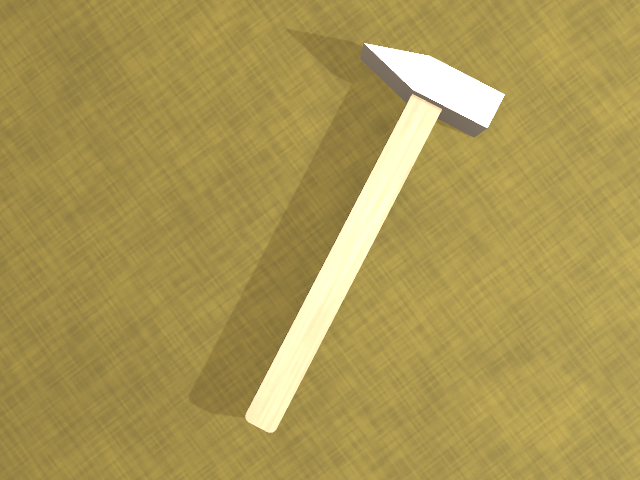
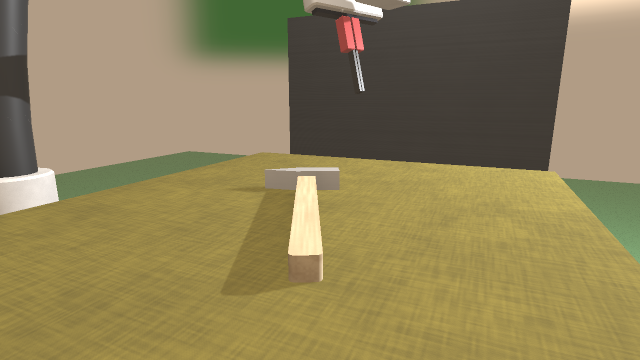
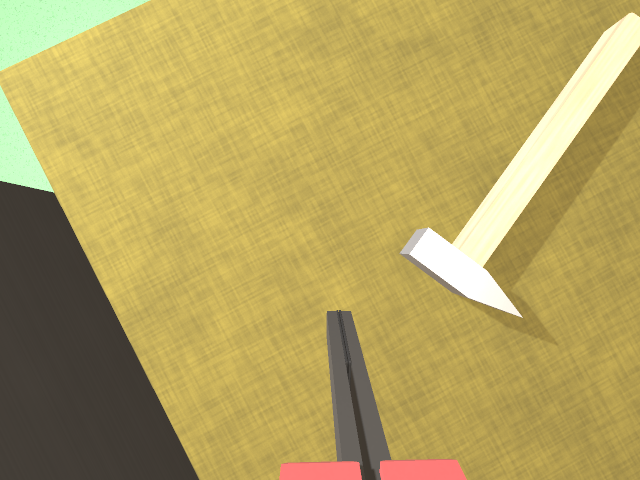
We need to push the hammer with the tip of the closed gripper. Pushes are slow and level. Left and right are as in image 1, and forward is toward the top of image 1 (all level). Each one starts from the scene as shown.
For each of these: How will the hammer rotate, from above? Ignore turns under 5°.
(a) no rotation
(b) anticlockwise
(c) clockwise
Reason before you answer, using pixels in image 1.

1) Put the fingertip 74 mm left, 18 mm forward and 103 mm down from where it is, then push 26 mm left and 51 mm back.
Center of mass: [424, 115]
Path: [474, 18] to [434, 95]
The line of the push goes through the center of mass.
That leaves almost no lever to turn it.
Answer: a

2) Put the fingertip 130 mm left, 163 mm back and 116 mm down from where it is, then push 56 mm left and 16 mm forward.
Center of mass: [424, 115]
Path: [387, 292] to [304, 269]
Looking along the push, its line passes 122 mm left of the center of mass.
Pushing on the left turns it clockwise.
Answer: c

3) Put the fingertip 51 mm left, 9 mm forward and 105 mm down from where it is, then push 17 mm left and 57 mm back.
Center of mass: [424, 115]
Path: [508, 33] to [484, 119]
Looking along the push, its line passes 38 mm left of the center of mass.
Pushing on the left turns it clockwise.
Answer: c
